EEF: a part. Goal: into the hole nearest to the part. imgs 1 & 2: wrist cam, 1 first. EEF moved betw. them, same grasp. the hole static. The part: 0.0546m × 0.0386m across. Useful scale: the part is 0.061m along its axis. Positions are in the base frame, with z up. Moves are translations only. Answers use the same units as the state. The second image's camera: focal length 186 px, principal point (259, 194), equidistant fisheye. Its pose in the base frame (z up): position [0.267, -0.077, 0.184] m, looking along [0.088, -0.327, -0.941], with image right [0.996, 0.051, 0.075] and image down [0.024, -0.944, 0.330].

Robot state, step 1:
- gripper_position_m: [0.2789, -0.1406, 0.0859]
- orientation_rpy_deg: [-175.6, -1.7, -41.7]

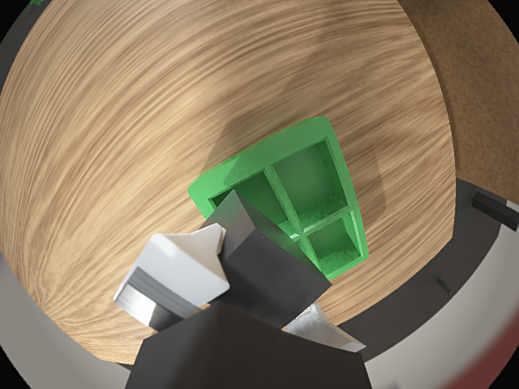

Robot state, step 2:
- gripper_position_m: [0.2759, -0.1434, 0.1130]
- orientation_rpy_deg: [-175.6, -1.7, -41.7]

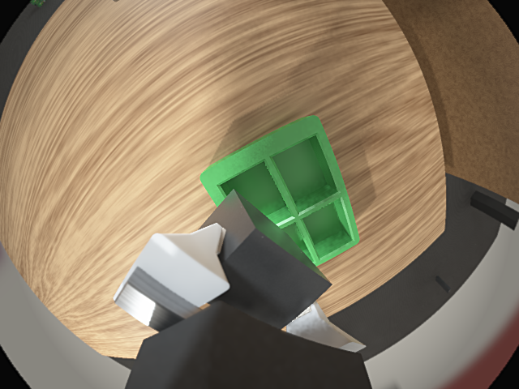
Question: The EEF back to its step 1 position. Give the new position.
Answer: [0.2789, -0.1406, 0.0859]
